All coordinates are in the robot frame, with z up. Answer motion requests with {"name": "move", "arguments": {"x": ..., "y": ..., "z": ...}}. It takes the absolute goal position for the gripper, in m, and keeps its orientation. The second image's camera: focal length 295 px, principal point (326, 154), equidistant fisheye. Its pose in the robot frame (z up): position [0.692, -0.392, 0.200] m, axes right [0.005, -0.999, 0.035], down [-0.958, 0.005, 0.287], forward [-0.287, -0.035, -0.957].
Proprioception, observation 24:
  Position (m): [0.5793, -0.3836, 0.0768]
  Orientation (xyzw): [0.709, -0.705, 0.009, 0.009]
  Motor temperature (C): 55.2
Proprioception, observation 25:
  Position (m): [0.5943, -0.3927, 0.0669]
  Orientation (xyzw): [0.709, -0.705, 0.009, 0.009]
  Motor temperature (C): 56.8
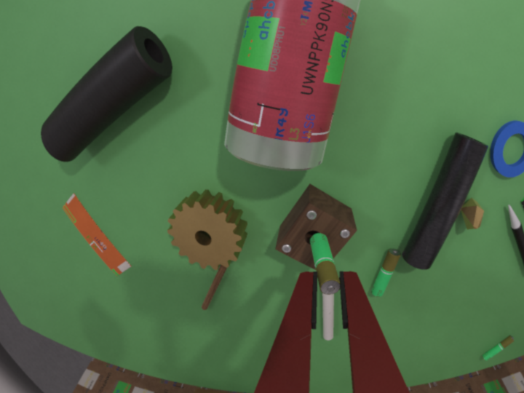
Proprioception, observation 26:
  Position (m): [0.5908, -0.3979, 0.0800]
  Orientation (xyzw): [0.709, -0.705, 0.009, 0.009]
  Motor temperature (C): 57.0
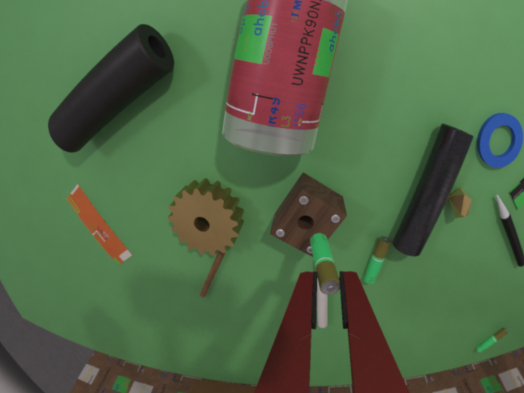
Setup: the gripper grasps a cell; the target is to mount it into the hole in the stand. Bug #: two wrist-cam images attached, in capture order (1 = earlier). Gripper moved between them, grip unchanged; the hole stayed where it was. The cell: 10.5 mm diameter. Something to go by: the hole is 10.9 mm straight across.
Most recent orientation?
[0.709, -0.705, 0.009, 0.009]
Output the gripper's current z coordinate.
0.0800
